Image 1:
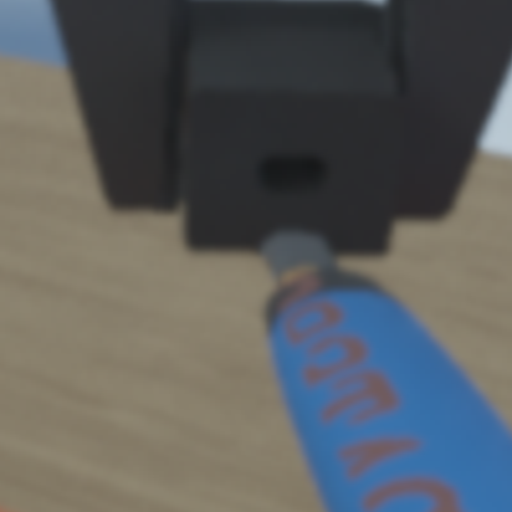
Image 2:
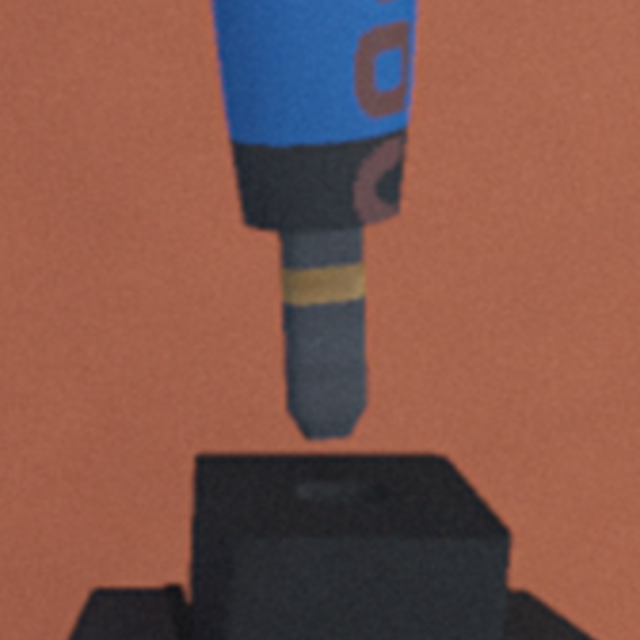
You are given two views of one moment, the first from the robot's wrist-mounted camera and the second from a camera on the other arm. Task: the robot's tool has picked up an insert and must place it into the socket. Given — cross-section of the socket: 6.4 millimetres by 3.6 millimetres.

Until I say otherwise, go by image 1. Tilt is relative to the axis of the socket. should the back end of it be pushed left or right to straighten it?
left
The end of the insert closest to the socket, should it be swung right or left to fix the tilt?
It should be swung right.
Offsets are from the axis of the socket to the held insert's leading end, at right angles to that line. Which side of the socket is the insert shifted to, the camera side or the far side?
The far side, 5.3 mm.
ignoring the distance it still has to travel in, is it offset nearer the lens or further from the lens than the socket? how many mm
further from the lens, 5.3 mm
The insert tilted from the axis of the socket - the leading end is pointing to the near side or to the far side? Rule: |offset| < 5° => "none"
none
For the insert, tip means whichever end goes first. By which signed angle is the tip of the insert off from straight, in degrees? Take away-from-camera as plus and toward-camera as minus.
+4°
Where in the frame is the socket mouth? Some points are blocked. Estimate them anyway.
[292, 174]
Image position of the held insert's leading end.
[289, 242]
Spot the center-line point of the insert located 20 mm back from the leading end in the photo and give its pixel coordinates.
[339, 329]
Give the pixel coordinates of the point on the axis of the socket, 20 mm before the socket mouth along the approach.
[312, 274]
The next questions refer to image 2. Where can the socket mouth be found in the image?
[343, 492]
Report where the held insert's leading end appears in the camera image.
[327, 434]
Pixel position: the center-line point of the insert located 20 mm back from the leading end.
[318, 160]
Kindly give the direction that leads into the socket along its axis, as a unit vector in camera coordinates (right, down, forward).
[0.00, 0.97, 0.25]
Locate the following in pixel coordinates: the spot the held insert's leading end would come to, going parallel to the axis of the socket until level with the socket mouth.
[325, 463]
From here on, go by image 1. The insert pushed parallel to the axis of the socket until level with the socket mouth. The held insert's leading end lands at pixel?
[287, 232]
